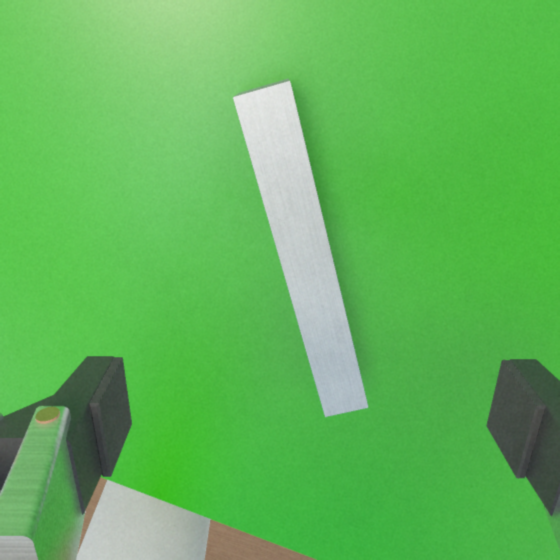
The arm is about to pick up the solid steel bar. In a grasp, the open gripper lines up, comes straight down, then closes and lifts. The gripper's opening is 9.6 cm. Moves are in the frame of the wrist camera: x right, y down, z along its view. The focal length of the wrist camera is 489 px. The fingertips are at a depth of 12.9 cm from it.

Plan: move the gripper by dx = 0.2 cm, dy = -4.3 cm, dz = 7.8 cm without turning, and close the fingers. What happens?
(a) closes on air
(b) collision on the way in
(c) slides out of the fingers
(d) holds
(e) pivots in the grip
d

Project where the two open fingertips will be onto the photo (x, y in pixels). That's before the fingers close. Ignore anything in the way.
(190, 246) and (417, 248)

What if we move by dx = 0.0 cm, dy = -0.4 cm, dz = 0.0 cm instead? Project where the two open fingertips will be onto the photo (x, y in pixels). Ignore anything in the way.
(128, 374) and (492, 376)

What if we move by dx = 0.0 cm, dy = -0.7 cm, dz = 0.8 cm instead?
(137, 358) and (480, 361)
